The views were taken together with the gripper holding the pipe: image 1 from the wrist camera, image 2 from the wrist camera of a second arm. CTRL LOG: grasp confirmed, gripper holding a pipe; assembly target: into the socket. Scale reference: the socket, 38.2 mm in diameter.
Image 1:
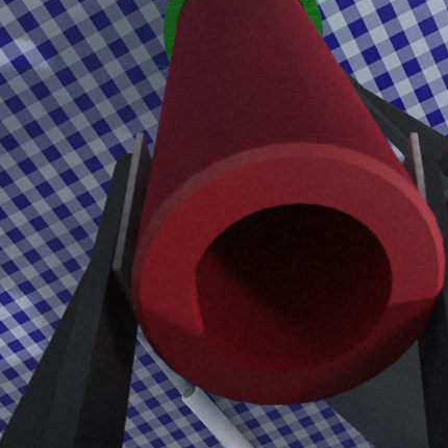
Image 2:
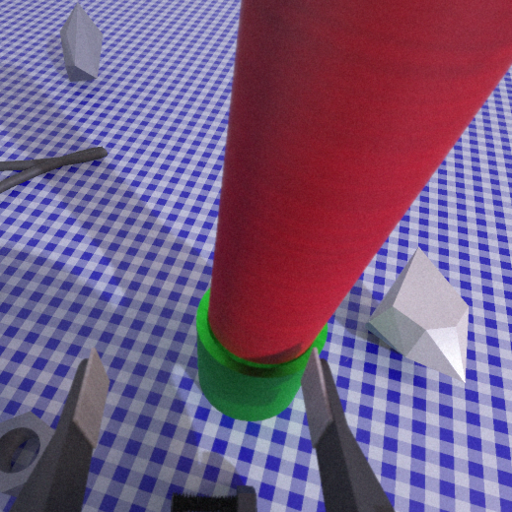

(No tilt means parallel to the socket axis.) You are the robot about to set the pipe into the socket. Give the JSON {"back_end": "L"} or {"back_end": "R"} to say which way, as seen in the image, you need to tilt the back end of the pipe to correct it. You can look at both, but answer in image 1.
{"back_end": "L"}
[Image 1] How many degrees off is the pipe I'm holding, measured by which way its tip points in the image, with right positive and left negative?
-5°
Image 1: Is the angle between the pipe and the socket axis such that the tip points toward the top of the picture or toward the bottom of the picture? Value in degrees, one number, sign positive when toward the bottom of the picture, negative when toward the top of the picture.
-1
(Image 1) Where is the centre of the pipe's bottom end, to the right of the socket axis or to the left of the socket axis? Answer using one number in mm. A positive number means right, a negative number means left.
0.1
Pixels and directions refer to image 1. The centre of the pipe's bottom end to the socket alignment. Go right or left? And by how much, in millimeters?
0.1 mm left
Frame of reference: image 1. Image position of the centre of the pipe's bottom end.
(243,39)
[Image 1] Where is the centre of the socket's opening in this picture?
(243,36)
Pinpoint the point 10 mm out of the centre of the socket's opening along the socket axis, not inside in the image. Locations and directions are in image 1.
(242,45)
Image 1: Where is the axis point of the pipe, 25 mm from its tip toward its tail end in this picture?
(248,65)
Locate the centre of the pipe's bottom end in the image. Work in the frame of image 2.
(263,313)
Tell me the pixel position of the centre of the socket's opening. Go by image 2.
(261,319)
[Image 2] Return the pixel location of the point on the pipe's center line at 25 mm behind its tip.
(281,265)
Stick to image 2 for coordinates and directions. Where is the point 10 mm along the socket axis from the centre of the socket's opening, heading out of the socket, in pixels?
(266,301)
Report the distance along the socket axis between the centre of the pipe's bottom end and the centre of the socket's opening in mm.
3.4 mm
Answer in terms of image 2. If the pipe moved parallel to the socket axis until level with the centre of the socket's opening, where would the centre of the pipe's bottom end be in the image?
(261,319)
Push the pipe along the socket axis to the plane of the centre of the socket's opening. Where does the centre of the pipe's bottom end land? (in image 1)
(244,37)
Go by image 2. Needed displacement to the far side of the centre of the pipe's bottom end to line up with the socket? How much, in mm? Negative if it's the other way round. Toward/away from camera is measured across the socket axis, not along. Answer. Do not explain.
0.1
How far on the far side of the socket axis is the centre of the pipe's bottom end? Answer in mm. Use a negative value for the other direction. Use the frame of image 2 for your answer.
-0.1
